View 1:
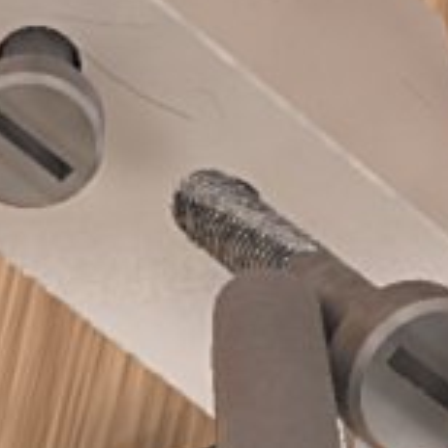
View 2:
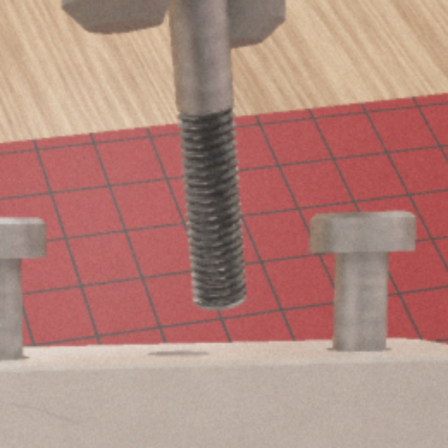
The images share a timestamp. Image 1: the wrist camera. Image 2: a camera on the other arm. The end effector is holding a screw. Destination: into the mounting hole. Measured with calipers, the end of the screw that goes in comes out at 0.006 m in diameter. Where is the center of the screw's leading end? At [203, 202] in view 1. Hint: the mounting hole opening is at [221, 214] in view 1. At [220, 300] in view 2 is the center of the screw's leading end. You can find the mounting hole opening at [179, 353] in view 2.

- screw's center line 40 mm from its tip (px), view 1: [431, 383]
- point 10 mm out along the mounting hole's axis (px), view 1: [226, 271]
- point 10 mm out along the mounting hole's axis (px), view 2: [179, 263]
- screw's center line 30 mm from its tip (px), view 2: [198, 18]
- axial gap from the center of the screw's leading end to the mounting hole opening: 6 mm
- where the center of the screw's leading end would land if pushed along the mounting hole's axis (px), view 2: [219, 353]
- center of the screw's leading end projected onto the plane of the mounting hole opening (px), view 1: [201, 170]
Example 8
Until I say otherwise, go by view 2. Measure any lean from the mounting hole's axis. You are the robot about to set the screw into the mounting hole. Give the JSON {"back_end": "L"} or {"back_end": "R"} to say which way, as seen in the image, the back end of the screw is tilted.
{"back_end": "L"}
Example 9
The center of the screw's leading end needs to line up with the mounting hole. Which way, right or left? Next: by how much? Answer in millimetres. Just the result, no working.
left, 4 mm
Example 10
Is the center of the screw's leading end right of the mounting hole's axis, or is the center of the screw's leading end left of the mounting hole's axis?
right
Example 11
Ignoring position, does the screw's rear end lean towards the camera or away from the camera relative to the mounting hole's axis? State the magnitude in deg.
towards, 21 deg
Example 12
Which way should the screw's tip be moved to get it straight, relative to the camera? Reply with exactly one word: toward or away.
toward
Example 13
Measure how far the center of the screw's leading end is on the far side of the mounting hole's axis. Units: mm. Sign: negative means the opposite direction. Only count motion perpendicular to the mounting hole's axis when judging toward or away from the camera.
-1
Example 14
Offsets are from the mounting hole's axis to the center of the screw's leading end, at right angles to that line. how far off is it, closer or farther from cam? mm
closer, 1 mm
